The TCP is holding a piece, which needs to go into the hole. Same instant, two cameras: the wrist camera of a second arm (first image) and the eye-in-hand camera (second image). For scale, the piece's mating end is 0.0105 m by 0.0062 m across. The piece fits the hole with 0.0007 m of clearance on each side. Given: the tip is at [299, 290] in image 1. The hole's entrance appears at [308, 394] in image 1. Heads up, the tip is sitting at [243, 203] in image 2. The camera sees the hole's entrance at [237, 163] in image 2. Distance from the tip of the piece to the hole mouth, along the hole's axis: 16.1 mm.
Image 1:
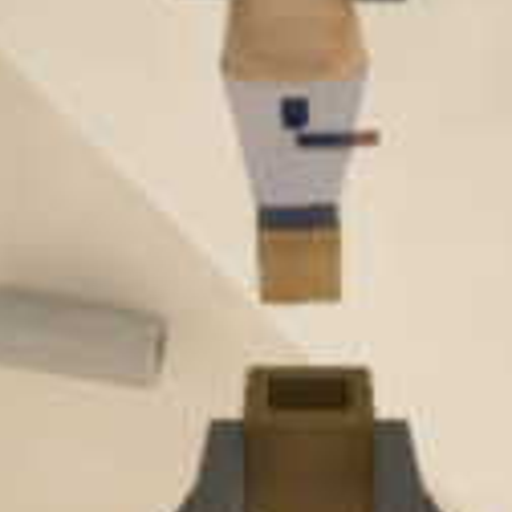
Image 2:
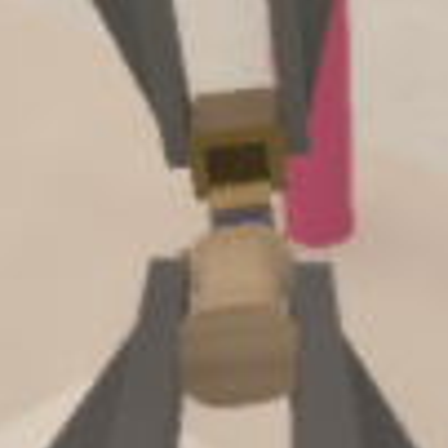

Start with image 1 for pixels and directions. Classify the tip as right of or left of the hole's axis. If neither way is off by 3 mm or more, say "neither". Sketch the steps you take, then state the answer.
Tip at [299, 290], hole at [308, 394]
Gap along the axis ≈ 16.1 mm
Pushed straight in, it lands at [300, 390]
Its miss has a component of 8.4 px left
Scale that way ≈ 7.06 px/mm
Offset = 8.4 / 7.06 = 1.2 mm
=> neither
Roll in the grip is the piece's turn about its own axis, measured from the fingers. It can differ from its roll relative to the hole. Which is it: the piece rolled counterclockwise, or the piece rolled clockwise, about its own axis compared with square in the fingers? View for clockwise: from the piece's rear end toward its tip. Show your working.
Across its tip, its midline runs from [261, 291] to [337, 289]
Square in the fingers, that would run from [262, 287] to [337, 293]
So it's rolled about 11° counterclockwise
=> counterclockwise
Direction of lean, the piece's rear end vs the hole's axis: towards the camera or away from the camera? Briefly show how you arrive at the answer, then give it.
Tip at [299, 290]
30 mm back along its center line: [293, 66]
If it were straight, that would be at [298, 55]
The difference has a component of 8.5 px towards the camera
At about 2.48 px/mm, that's 8.5 / 2.48 = 3.4 mm
Its rear end leans asin(3.4 / 30) = 7° that way, so its tip points away from the camera
=> towards
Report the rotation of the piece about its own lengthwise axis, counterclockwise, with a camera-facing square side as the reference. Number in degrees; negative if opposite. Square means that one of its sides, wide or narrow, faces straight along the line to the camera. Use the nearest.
1
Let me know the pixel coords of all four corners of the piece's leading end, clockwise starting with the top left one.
[261, 278], [336, 276], [338, 302], [261, 305]
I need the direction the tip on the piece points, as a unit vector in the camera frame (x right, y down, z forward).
[0.01, 0.75, 0.66]
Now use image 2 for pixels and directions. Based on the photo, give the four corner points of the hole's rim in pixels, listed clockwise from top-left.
[203, 148], [266, 141], [270, 178], [209, 185]
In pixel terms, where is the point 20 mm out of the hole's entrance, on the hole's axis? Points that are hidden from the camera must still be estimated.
[235, 207]
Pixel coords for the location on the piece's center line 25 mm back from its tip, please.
[241, 254]
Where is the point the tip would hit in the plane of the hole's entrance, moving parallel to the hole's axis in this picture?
[244, 167]
